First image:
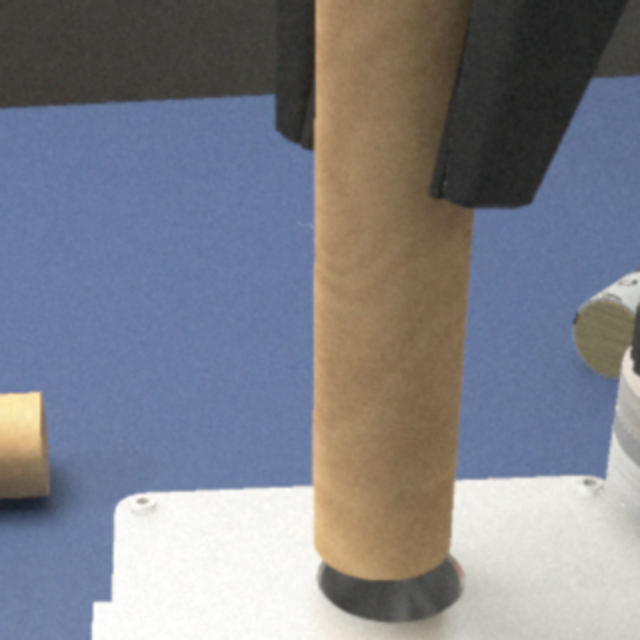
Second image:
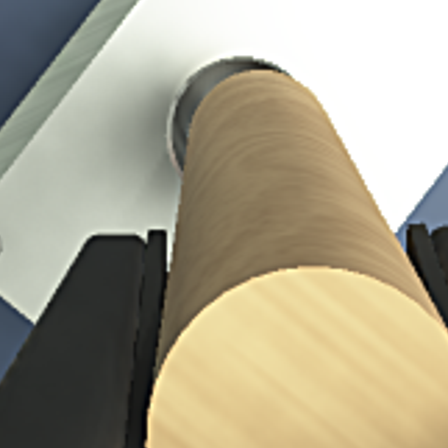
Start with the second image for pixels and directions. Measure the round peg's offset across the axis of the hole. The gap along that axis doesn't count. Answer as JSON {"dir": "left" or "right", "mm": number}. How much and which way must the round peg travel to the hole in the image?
{"dir": "left", "mm": 3}
